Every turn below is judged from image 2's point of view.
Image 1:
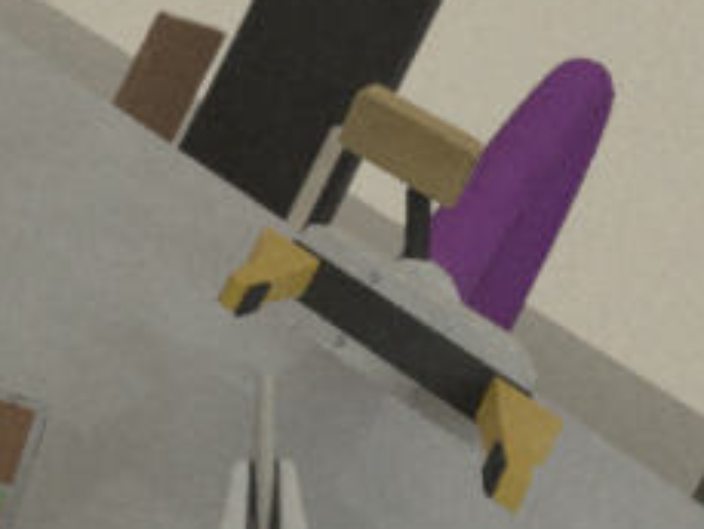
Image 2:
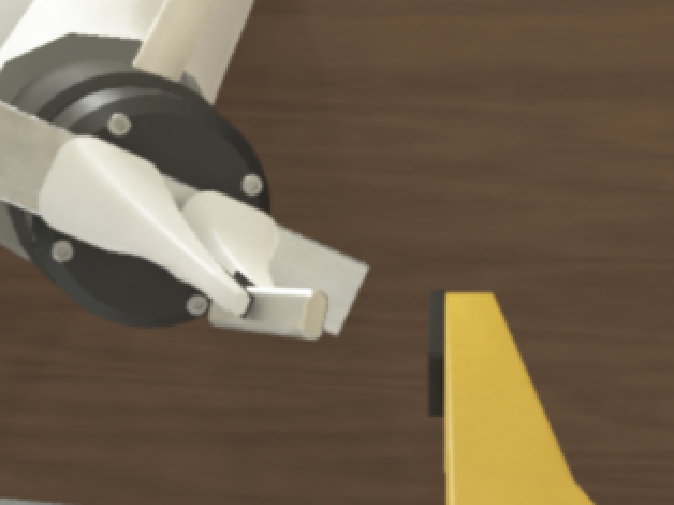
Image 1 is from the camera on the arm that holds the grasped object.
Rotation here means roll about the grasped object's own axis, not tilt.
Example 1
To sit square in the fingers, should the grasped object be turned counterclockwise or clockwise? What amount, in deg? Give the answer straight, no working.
clockwise, 9°
